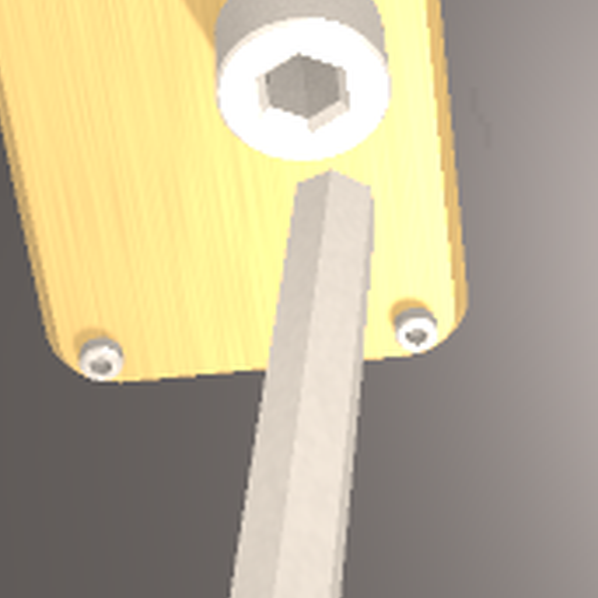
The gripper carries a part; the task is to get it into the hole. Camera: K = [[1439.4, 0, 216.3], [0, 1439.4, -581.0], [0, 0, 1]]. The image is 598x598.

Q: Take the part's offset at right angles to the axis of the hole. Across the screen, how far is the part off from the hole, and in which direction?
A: 2.0 mm to the right

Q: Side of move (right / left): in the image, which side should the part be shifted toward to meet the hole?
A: Left

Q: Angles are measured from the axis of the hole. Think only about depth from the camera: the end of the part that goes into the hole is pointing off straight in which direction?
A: Toward the camera

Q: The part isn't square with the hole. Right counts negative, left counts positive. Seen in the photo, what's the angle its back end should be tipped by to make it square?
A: -11°

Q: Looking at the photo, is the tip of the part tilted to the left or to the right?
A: To the right.

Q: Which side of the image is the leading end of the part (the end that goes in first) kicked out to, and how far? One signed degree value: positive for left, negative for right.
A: -11°
